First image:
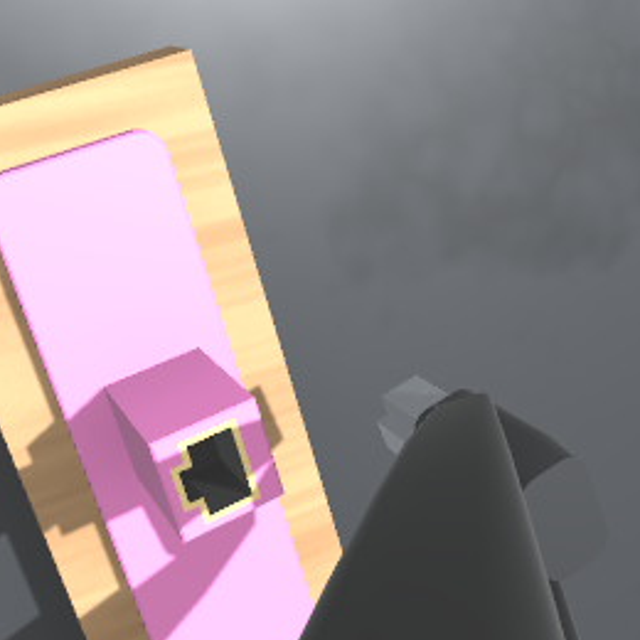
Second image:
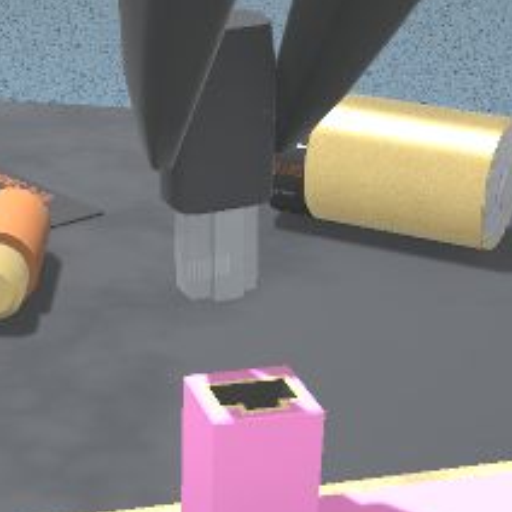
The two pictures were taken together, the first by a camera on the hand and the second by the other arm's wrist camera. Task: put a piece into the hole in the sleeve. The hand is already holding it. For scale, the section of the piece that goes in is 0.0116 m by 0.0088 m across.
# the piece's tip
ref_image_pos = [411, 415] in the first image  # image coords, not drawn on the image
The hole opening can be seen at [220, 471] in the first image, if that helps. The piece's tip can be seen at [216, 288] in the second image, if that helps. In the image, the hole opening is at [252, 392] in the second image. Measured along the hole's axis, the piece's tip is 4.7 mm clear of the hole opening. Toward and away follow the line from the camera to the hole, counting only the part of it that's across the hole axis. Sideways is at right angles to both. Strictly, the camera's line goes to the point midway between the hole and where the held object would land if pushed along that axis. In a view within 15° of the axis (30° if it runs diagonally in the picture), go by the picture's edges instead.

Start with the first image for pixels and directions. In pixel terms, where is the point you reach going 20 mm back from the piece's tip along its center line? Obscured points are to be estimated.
[475, 459]
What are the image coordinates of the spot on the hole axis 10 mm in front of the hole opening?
[243, 497]
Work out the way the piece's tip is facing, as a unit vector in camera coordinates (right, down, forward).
[-0.50, -0.18, 0.85]
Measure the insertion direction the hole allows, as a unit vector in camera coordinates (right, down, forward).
[-0.51, -0.20, 0.84]
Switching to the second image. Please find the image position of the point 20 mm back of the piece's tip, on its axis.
[216, 168]
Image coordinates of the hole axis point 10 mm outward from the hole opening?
[255, 330]
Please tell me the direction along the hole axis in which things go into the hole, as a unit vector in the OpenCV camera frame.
[-0.01, 0.84, 0.55]
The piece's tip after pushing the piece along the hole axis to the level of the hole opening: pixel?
[215, 314]
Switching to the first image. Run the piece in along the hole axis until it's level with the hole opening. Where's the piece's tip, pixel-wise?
[397, 406]
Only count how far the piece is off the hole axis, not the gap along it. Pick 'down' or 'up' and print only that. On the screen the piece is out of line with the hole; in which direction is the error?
up
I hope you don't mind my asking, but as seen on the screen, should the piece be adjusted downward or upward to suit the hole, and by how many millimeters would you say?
Downward, 24.8 mm
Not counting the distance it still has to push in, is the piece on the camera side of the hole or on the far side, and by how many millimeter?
On the far side, 16.3 mm.
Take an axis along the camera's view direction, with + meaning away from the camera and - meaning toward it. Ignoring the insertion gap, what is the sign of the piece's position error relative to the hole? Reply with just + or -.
+
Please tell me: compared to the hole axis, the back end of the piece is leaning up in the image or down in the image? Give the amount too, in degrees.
0°
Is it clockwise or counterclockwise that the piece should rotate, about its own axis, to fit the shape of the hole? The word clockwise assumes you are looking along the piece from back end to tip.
clockwise
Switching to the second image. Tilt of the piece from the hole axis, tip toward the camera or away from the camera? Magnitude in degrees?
1° away
